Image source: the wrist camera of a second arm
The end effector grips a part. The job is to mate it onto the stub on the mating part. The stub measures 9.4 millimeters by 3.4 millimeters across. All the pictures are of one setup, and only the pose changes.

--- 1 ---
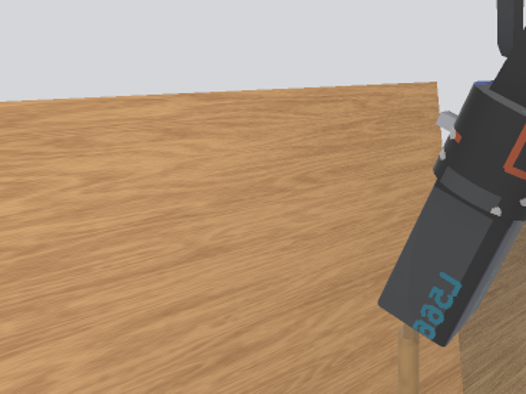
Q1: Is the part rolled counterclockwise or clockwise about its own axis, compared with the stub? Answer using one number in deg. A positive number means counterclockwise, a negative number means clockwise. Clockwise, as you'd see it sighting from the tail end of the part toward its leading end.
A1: -21
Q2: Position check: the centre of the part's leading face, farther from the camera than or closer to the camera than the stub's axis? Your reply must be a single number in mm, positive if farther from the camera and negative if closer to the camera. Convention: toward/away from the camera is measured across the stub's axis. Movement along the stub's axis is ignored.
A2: -3.3
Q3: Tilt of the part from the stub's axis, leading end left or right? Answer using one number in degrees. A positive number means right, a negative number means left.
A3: -24
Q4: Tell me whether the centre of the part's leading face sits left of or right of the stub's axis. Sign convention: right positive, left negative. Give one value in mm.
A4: 3.4
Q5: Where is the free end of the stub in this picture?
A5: (408, 331)
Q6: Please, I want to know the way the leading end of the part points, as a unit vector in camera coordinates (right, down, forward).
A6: [-0.40, 0.86, 0.31]

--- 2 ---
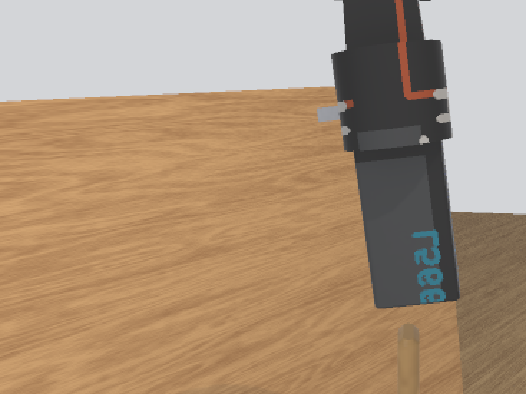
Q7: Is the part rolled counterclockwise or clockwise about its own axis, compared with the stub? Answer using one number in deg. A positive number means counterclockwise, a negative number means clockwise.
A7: -3
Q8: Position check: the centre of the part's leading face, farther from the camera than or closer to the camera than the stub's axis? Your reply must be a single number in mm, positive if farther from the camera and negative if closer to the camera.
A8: -6.8
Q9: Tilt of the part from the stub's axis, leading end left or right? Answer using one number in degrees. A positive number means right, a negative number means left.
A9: 7
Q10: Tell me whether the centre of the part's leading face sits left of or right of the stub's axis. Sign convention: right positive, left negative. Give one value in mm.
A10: 1.7
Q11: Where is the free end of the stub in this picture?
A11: (408, 331)
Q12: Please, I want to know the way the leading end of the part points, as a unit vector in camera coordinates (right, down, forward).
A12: [0.13, 0.99, 0.12]

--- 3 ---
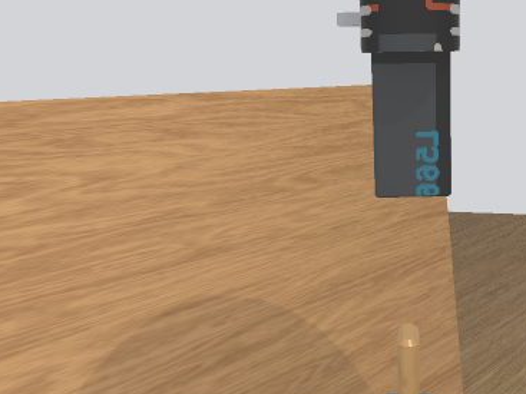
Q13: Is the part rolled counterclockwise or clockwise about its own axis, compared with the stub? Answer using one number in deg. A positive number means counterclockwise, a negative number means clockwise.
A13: 1
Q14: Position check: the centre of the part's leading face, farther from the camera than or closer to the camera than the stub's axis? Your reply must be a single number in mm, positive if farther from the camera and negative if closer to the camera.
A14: 5.9
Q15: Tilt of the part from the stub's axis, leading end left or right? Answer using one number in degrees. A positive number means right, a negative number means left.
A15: 1
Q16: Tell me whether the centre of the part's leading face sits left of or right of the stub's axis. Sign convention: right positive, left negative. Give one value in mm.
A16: 0.5
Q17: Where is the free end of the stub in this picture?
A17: (408, 331)
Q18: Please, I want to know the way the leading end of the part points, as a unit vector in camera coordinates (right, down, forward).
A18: [0.02, 0.98, 0.19]

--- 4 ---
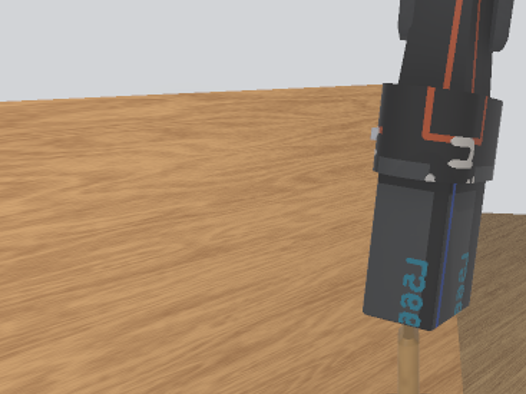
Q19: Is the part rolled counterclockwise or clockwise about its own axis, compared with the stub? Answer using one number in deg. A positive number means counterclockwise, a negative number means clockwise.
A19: -24
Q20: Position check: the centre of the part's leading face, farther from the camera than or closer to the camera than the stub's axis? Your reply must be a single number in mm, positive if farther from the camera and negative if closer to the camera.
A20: 0.1
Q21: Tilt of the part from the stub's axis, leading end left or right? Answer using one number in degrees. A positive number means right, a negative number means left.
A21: -7
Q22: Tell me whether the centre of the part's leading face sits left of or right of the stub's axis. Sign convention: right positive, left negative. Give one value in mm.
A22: 1.6
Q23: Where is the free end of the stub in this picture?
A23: (408, 331)
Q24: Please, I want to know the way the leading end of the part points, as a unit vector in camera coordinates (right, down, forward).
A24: [-0.12, 0.99, 0.09]

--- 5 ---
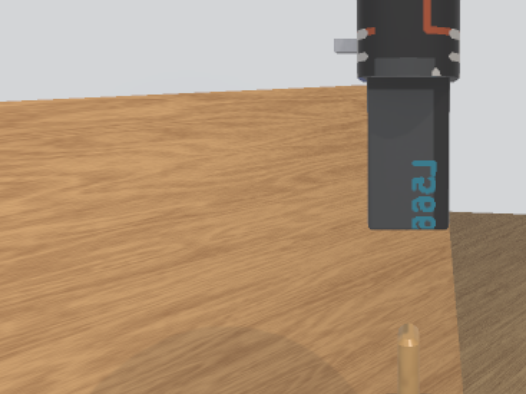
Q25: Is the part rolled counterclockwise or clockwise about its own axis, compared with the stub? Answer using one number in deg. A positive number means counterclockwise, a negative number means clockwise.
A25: 0
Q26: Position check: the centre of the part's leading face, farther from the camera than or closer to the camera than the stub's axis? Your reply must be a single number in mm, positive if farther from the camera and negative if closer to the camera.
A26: 0.0
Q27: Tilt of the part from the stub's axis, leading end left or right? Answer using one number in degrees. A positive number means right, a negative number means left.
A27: 0
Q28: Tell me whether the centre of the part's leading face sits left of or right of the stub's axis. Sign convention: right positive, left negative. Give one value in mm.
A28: 0.0
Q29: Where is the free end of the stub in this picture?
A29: (408, 331)
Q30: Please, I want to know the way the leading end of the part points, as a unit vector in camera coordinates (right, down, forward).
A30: [0.00, 0.99, 0.10]

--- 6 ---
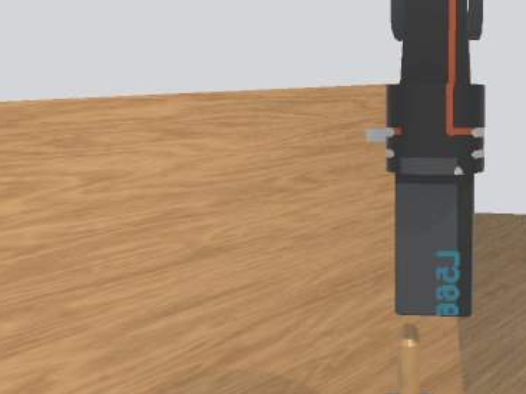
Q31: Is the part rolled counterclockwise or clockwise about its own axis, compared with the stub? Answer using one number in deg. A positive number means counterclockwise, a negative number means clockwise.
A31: -6
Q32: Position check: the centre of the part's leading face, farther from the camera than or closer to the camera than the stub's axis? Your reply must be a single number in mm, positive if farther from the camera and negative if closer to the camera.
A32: 3.1
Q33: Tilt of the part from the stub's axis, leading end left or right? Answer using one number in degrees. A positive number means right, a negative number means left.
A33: 0
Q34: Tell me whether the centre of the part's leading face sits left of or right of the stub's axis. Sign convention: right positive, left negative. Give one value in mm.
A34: 4.6
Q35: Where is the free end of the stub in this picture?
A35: (408, 331)
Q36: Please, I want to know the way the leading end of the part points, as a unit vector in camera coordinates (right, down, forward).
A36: [0.00, 0.99, 0.10]

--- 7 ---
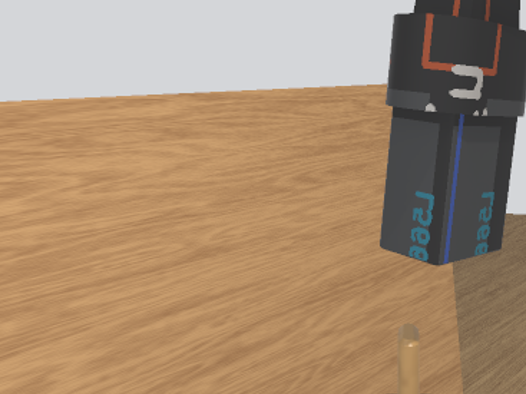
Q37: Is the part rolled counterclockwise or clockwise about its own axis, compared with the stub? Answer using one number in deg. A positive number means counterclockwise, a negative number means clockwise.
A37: -40
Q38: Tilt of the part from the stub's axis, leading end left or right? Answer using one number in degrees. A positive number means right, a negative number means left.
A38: -6
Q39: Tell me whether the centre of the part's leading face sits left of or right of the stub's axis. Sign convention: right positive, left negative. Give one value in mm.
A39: 5.3
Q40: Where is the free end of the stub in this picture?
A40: (408, 331)
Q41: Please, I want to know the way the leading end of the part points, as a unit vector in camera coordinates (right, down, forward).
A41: [-0.10, 0.98, 0.15]

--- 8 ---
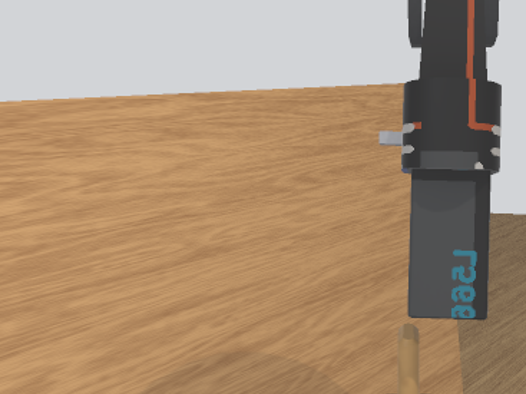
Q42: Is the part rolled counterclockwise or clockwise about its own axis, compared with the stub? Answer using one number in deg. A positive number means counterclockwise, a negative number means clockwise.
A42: -1
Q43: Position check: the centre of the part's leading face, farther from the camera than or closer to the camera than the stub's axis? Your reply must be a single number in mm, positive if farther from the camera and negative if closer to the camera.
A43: -0.3
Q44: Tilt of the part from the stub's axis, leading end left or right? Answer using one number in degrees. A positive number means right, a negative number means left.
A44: -1
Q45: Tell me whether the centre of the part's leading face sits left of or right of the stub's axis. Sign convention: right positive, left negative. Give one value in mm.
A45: 5.9
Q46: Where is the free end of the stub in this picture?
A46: (408, 331)
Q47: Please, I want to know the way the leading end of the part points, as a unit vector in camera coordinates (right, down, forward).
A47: [-0.03, 1.00, -0.04]
